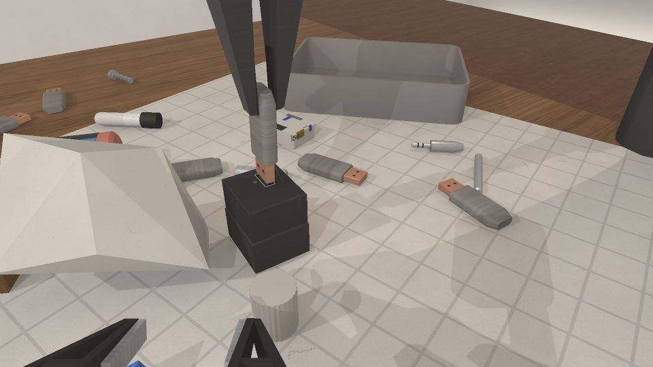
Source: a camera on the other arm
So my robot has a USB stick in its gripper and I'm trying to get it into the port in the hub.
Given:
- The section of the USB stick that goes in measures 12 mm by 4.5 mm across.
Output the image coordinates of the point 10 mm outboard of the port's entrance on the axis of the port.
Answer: x=263, y=162
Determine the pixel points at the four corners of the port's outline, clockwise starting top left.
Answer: x=255, y=174, x=263, y=172, x=274, y=183, x=265, y=186
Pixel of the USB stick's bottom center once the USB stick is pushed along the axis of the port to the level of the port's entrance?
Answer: x=265, y=181
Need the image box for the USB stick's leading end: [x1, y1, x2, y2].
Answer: [256, 169, 275, 184]
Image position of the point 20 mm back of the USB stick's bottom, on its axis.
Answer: x=263, y=142
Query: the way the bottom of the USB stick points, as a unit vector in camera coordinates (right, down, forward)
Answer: [-0.05, 0.79, 0.61]
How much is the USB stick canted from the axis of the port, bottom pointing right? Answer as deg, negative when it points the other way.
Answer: -2
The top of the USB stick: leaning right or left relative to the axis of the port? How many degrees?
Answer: 2° right
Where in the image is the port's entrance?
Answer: x=264, y=179
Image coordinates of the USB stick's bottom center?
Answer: x=265, y=176
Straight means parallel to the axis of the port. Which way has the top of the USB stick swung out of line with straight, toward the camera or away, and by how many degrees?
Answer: Toward the camera, 4°
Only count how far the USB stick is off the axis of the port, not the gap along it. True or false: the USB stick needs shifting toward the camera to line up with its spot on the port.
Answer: False
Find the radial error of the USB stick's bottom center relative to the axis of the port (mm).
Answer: 1.8
